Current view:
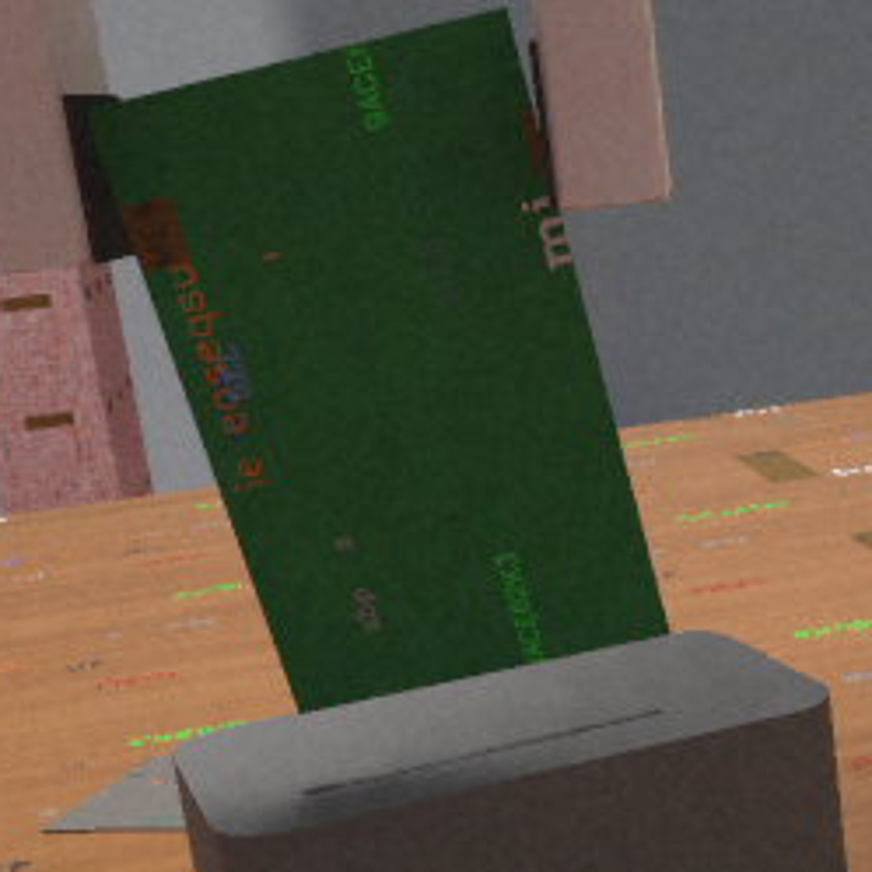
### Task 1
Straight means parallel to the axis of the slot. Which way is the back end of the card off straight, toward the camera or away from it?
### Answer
Toward the camera, by 8°.

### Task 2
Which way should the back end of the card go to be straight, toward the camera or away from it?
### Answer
Away from the camera, by 8°.

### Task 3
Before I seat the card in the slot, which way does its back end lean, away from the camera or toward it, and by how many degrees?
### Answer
Toward the camera, by 8 degrees.

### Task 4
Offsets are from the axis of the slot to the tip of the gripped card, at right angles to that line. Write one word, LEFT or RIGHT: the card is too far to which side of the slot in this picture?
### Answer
RIGHT

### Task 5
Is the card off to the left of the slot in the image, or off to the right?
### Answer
It's off to the right.

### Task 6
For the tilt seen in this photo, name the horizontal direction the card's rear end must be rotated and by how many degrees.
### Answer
Right, 8°

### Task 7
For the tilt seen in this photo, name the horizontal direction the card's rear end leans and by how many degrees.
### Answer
Left, 8°

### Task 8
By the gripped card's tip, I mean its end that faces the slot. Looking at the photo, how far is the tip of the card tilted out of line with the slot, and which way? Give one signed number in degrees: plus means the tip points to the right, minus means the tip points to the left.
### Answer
8°

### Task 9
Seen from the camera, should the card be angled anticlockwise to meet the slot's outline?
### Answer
Yes

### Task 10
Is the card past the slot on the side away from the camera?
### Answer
No
